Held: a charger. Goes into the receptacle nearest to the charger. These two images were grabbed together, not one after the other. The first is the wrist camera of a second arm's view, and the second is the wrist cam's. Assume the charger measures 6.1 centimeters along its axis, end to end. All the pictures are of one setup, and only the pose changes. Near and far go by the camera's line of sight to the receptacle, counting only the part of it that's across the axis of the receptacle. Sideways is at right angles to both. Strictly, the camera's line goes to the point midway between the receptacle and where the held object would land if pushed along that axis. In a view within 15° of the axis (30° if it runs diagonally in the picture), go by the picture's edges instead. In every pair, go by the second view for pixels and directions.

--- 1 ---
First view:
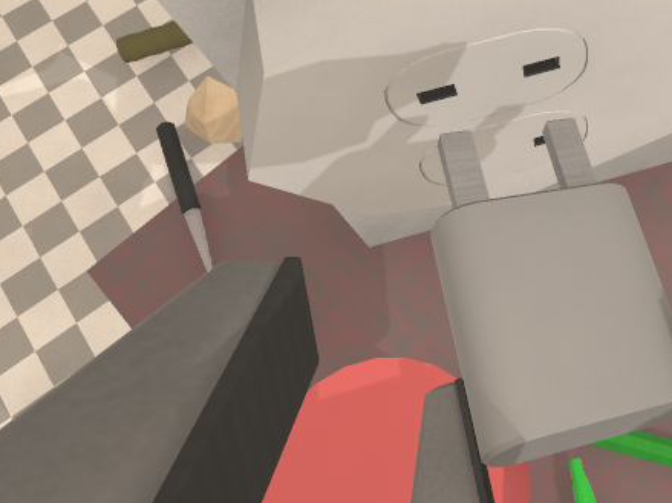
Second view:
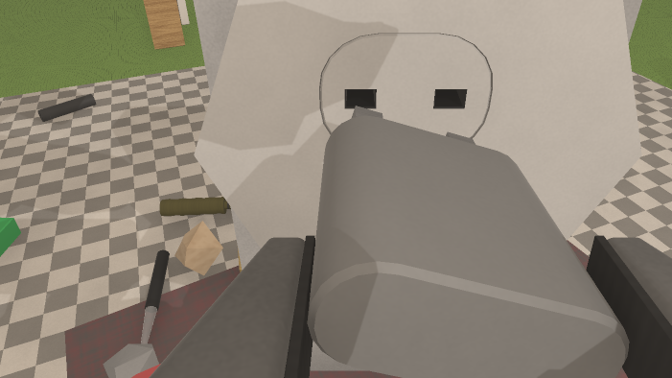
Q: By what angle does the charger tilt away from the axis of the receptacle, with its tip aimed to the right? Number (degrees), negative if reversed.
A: -2.3
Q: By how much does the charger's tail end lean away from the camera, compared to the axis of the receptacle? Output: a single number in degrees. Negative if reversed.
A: -6.9
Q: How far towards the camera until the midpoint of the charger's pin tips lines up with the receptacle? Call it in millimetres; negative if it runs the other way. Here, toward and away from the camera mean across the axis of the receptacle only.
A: 2.2
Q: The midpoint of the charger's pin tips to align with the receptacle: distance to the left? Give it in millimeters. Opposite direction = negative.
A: 0.3
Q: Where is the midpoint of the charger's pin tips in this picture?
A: (411, 129)
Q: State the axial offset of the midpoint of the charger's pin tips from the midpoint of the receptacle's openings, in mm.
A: 10.7

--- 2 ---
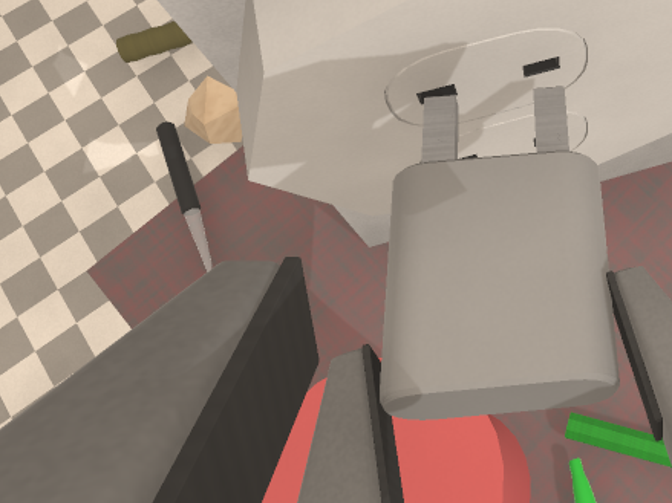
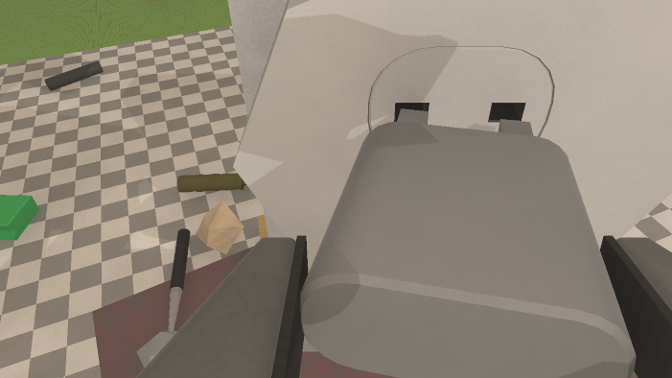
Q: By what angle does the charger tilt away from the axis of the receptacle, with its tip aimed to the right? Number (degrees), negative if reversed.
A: 7.7
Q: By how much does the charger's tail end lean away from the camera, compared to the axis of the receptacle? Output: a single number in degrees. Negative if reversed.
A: -13.7
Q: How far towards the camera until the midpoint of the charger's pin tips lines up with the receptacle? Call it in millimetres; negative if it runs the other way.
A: 0.2
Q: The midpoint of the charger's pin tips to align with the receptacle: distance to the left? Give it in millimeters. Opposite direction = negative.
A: 0.2
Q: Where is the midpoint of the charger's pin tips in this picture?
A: (463, 122)
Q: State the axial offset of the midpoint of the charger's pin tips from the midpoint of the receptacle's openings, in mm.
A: 3.7

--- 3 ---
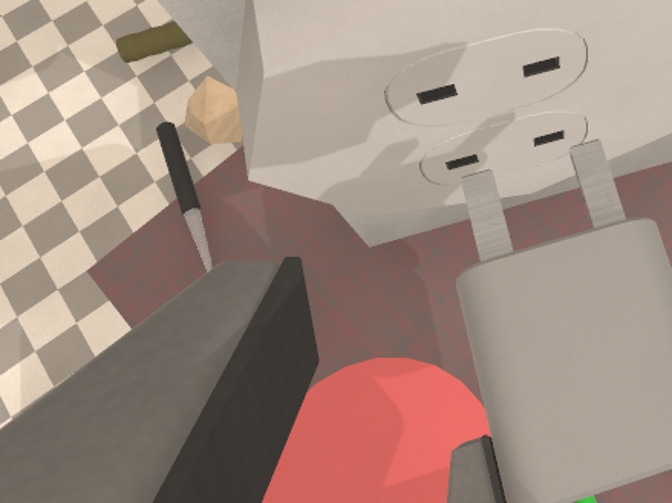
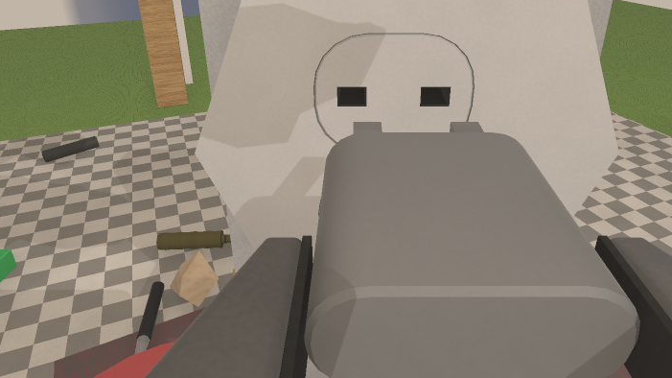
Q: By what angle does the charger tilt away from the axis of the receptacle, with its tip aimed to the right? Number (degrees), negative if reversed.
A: 0.0
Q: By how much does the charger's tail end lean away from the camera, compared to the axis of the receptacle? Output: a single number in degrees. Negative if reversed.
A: 0.0
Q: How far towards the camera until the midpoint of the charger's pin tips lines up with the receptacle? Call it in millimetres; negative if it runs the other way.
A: 1.6
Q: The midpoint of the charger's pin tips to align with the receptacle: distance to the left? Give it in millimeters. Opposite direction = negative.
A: 3.4
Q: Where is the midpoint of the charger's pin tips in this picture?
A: (415, 129)
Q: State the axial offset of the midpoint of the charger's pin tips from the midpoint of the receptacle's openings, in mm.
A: 19.1

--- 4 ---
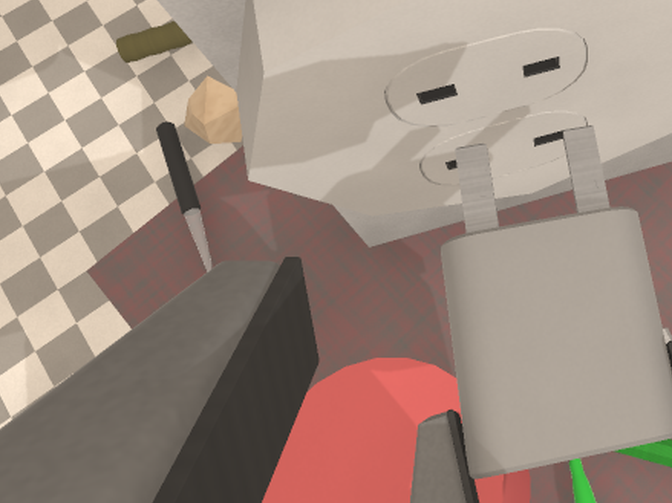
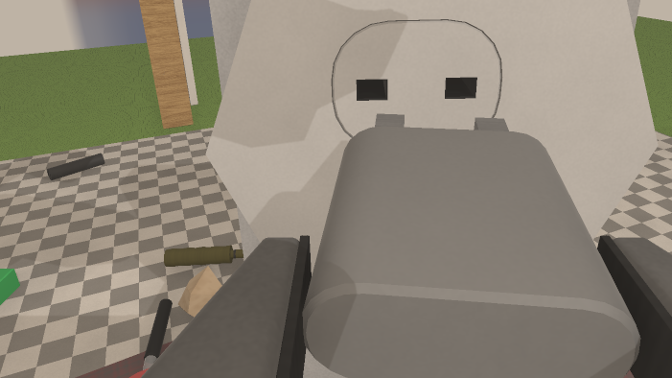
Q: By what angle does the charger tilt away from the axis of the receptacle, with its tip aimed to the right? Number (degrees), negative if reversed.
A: 6.9
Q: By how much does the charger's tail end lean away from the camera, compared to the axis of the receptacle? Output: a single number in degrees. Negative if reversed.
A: 1.5
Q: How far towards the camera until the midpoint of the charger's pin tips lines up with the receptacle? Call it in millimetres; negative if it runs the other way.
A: 5.3
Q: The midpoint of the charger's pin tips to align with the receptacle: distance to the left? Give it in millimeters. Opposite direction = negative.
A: 1.9
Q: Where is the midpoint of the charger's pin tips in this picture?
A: (438, 123)
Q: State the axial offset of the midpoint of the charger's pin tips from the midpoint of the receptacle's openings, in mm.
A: 12.8
